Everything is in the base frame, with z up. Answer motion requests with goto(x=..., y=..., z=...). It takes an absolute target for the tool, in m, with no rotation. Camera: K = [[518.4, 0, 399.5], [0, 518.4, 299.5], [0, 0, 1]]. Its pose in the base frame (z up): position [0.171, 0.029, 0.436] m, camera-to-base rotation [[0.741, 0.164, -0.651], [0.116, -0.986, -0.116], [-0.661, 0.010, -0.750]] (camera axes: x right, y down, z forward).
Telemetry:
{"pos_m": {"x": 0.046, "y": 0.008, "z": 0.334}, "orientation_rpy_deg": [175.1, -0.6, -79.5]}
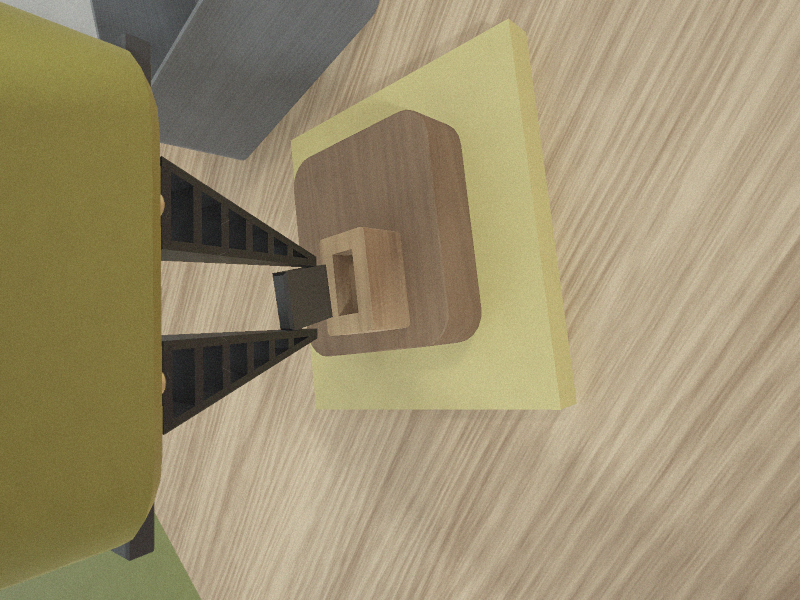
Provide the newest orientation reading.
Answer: [175.1, -0.6, -79.5]
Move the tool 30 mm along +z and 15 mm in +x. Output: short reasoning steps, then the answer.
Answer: Now at {"x": 0.046, "y": 0.008, "z": 0.334}
Move by {"x": 0.015, "y": 0.000, "z": 0.030}
x: 0.046 + 0.015 = 0.061
y: 0.008 + 0.000 = 0.008
z: 0.334 + 0.030 = 0.364
Answer: goto(x=0.061, y=0.008, z=0.364)
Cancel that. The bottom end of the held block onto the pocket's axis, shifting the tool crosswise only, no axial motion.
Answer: goto(x=0.041, y=0.010, z=0.334)
